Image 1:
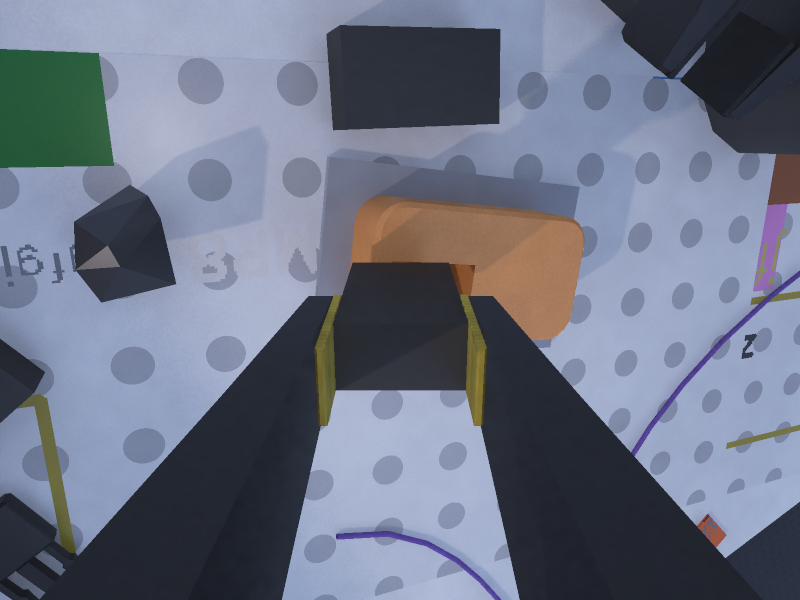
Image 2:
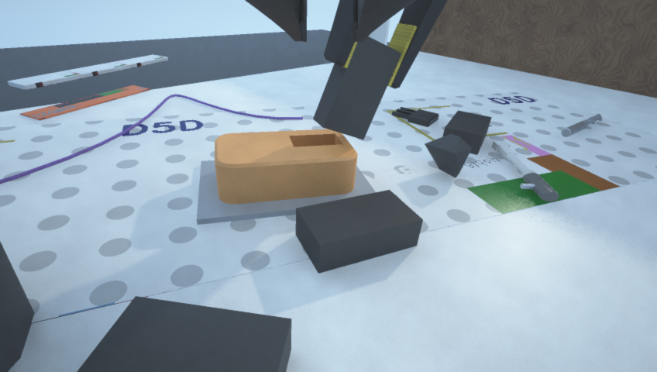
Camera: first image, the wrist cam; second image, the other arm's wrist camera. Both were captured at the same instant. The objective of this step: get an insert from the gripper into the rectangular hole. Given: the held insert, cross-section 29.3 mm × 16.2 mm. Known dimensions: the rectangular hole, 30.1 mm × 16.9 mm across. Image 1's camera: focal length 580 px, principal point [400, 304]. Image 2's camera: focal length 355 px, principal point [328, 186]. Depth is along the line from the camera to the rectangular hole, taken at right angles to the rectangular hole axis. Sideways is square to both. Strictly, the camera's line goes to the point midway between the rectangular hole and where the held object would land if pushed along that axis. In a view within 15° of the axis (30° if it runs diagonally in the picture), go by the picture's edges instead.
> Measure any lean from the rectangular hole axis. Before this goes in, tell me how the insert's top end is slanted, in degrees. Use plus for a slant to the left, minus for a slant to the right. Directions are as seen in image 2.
-18°

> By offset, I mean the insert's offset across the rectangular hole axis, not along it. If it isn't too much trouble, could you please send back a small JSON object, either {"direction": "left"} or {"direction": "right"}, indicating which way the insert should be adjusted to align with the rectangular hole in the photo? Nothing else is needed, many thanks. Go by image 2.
{"direction": "left"}

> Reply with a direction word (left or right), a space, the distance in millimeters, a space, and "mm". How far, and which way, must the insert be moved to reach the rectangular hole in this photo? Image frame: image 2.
left 13 mm

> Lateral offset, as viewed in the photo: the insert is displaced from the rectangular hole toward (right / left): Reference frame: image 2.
Right

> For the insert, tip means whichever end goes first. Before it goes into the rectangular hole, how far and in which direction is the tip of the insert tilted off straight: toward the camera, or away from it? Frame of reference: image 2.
11° toward the camera

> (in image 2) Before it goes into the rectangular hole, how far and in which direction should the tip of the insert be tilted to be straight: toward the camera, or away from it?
11° away from the camera

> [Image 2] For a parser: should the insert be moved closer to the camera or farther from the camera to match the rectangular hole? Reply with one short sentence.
It should be moved closer to the camera.

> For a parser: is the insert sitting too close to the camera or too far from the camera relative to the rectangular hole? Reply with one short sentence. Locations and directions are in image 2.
It is too far from the camera.
